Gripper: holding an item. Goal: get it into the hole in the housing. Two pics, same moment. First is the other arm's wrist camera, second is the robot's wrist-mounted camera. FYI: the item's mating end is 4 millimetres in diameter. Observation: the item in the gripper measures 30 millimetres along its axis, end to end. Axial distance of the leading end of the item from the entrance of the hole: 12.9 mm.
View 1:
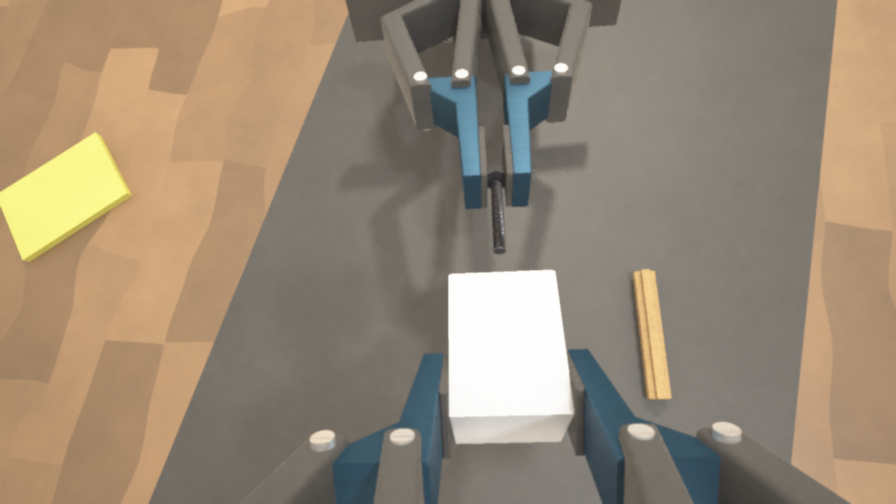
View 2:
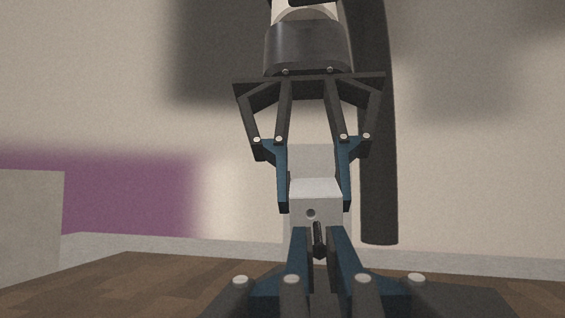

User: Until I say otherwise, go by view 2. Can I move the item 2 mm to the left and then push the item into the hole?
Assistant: Yes. It's already straight, so go ahead.
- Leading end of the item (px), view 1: (499, 251)
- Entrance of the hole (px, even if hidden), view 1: (510, 287)
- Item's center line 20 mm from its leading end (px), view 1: (497, 200)
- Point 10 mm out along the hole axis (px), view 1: (508, 258)
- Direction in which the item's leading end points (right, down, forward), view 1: [-0.01, 0.84, -0.55]
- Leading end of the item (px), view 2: (316, 223)
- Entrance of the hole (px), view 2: (310, 214)
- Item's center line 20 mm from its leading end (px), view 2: (318, 241)
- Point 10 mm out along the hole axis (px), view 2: (311, 221)
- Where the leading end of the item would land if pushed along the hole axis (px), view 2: (315, 214)
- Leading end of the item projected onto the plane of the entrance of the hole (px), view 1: (502, 288)
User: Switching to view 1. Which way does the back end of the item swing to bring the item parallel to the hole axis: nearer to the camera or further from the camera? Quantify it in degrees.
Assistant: 0°
